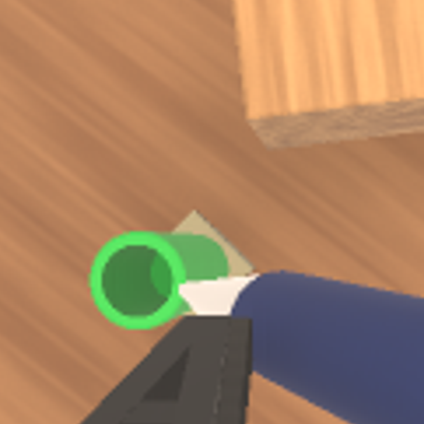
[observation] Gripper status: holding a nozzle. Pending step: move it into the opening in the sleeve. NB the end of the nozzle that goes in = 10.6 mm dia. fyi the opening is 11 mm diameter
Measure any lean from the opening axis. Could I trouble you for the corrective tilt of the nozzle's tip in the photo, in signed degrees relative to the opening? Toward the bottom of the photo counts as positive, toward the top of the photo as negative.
+2.1°
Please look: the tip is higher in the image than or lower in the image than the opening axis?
Lower
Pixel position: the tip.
(185, 290)
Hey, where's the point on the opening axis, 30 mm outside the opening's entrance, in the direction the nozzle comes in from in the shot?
(92, 290)
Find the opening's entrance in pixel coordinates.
(137, 281)
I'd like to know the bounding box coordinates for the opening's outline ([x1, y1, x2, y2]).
[101, 244, 172, 317]
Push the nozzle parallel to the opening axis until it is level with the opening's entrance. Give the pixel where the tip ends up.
(191, 288)
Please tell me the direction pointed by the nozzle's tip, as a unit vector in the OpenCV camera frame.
[-0.35, -0.07, 0.93]
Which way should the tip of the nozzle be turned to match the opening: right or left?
Right
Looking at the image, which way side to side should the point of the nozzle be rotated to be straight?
Right
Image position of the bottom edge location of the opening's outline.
(137, 317)
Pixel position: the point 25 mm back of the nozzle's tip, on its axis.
(230, 306)
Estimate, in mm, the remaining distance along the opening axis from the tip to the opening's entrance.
Hard to tell when looking along the axis: roughly 0 to 10 mm. A side view would help.
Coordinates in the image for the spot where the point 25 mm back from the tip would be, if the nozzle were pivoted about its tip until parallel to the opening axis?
(156, 300)
